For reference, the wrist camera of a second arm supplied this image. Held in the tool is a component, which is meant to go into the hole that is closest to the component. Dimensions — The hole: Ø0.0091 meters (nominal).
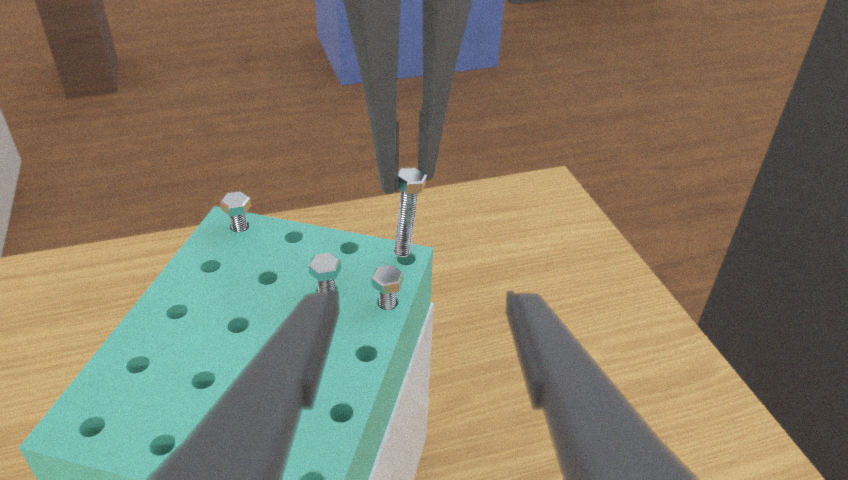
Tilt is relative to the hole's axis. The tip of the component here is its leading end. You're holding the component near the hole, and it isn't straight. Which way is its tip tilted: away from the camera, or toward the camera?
toward
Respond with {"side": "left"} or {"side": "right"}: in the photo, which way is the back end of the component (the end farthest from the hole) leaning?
{"side": "right"}
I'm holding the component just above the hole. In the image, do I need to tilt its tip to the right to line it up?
Yes
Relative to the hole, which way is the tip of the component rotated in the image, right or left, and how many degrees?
Left, 4.9 degrees
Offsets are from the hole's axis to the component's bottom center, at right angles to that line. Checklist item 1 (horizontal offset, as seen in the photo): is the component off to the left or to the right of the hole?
Left
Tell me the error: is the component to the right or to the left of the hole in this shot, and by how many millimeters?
To the left, 2 millimeters
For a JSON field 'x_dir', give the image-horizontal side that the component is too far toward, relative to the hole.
left
